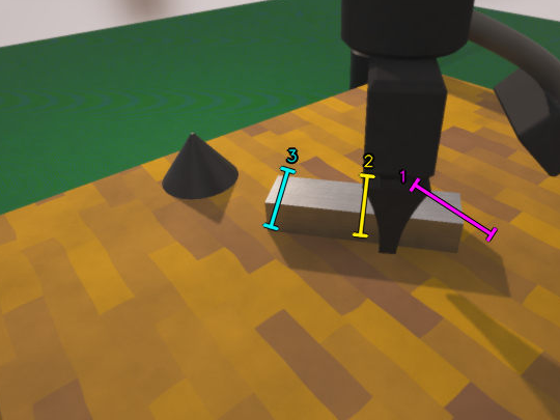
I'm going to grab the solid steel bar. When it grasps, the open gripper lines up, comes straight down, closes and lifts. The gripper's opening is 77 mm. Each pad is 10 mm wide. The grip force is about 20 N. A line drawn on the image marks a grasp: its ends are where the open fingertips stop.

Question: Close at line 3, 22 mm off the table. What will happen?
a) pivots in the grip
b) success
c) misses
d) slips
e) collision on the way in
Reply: a
